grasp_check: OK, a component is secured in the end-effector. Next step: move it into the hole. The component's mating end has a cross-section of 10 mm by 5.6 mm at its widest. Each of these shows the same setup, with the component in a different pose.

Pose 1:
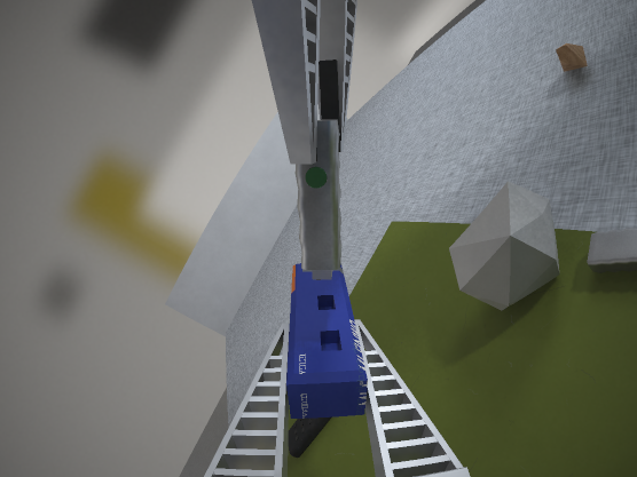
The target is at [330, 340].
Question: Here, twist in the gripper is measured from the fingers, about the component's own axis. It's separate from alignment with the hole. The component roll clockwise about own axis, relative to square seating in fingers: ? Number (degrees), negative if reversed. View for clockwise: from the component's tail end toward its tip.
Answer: -14
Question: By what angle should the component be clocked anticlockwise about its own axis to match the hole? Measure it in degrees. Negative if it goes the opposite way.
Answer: 7
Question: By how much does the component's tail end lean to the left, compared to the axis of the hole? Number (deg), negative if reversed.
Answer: 1
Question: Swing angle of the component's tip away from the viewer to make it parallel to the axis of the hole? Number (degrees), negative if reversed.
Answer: 0

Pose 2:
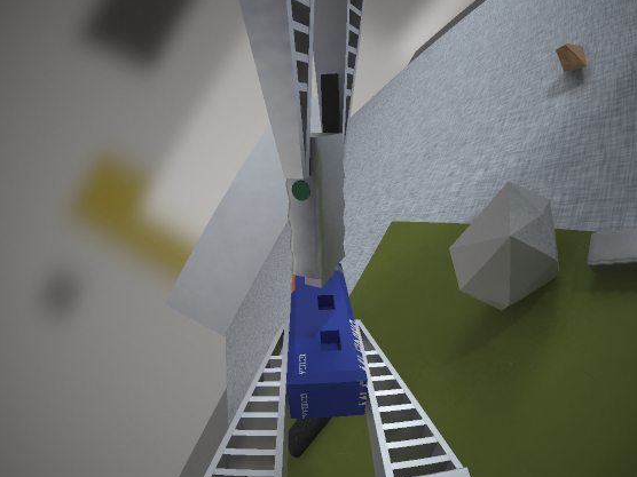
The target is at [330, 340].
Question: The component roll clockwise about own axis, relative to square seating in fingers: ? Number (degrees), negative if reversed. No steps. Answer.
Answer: 0
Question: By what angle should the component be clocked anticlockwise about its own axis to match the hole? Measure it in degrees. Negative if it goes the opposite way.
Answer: 27
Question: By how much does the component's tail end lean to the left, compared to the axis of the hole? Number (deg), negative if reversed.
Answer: 0
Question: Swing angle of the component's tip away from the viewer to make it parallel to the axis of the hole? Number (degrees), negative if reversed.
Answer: 0

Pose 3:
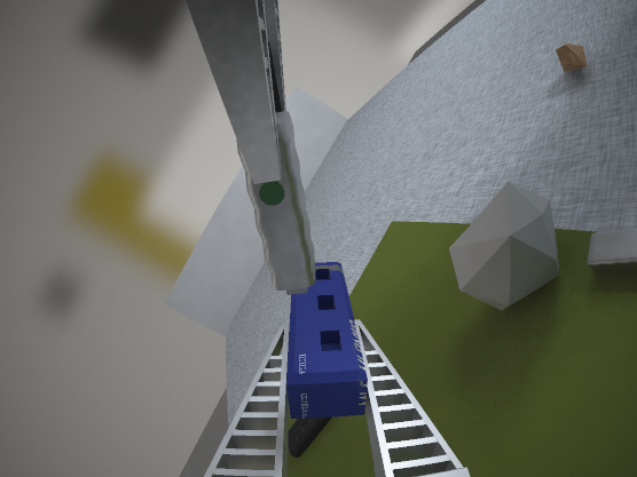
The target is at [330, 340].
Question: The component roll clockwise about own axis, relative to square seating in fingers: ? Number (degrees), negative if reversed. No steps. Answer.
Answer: 0
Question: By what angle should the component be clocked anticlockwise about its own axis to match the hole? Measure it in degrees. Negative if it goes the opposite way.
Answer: 2
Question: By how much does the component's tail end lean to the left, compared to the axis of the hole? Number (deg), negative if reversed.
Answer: 6
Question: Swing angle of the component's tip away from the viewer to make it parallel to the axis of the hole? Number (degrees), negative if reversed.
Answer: -9

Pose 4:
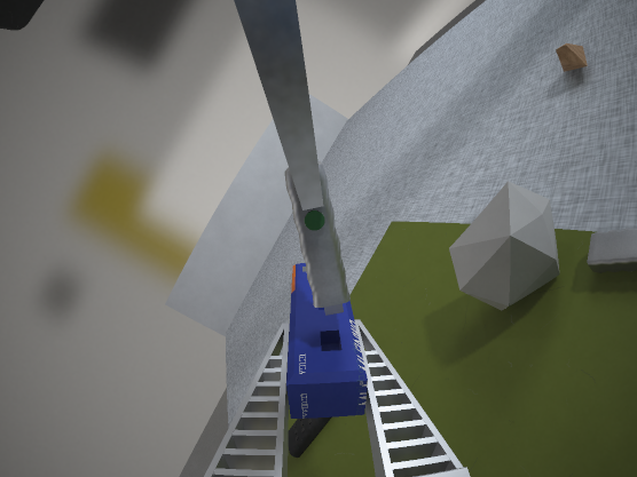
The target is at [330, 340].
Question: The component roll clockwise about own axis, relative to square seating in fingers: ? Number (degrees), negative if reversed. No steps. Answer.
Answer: 0
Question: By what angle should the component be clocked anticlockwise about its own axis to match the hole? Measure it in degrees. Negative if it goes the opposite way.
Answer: 0
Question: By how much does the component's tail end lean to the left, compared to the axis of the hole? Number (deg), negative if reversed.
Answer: 10
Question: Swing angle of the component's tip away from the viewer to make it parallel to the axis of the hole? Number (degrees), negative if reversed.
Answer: 5
